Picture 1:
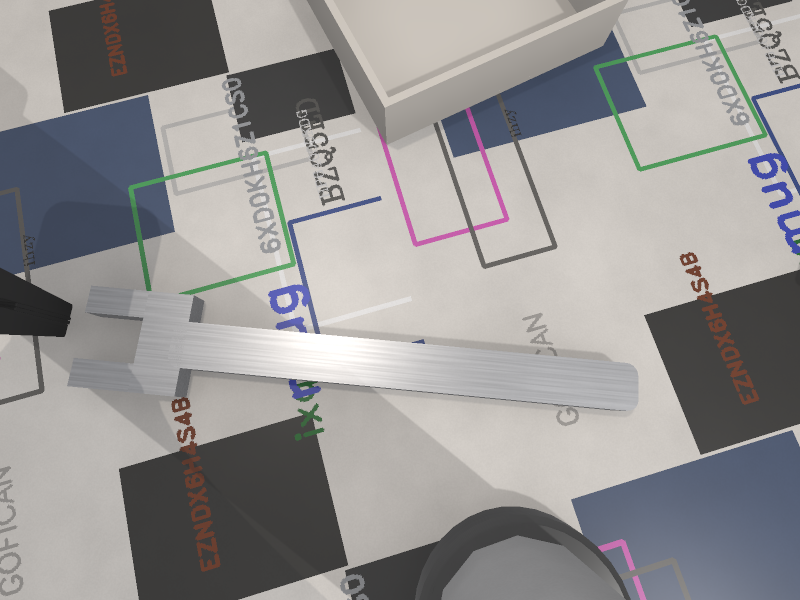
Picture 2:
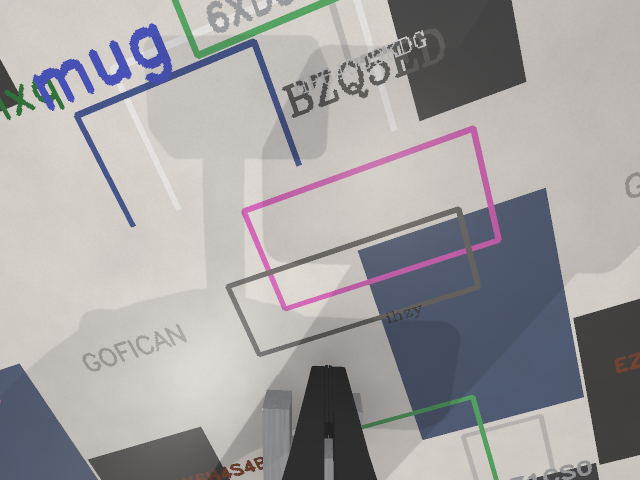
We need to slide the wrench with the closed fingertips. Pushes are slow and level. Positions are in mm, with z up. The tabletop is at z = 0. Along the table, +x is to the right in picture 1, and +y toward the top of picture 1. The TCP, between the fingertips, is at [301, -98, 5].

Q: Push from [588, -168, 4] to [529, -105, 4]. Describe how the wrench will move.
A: It slides, and turns counterclockwise by about 15° (seen from above).
